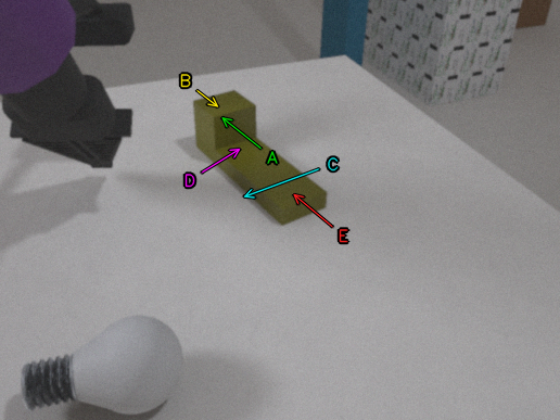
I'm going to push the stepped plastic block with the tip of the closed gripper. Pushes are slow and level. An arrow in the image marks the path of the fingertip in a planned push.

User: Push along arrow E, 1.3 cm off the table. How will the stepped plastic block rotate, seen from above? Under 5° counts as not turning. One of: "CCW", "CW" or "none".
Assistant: none
